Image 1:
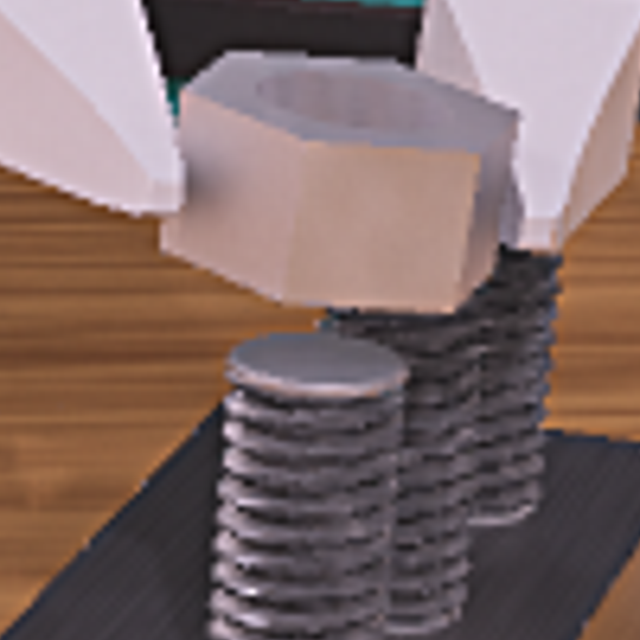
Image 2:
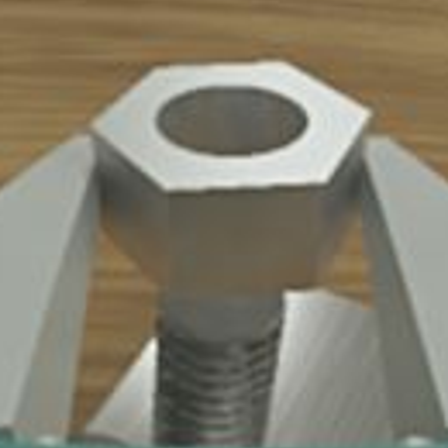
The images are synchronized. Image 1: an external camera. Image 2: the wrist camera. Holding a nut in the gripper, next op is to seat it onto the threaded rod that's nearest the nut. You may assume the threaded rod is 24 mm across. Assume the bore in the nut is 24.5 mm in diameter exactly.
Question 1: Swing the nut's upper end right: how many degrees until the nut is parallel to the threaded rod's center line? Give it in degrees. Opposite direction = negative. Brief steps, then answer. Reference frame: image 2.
Leading end at (231, 224)
20 mm back along its center line: (232, 120)
If it were straight, that would be at (242, 122)
The difference has a component of 10.4 px left
At about 6.38 px/mm, that's 10.4 / 6.38 = 1.6 mm
Its upper end leans asin(1.6 / 20) = 5° that way, so its leading end points right
=> 5
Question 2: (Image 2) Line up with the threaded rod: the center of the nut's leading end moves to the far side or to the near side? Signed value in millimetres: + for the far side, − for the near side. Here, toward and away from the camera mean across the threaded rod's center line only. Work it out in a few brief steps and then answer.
Image 2: leading end at (231, 224), threaded rod at (223, 294)
Image 1: leading end at (327, 260), threaded rod at (318, 358)
Let g be the gap along the axis, d the offset away from image 2's camera, and s the offset to the right in image 2
s ≈ 0.1 mm
In image 2 it looks 11.9 mm out along the axis: 0.76 g + 0.65 d = 11.9
In image 1 it looks 12.1 mm out along the axis: 0.95 g - 0.3 d - 0.04 s = 12.1
Solving: g = 13.5 mm, d = 2.5 mm
=> -2.5
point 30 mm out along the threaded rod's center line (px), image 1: (336, 124)
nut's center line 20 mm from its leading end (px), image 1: (352, 103)
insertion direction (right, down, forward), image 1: [-0.04, 0.87, 0.49]
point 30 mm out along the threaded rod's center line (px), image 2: (238, 149)
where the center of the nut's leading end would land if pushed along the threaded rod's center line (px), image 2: (224, 285)
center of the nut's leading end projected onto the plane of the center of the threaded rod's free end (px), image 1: (319, 364)
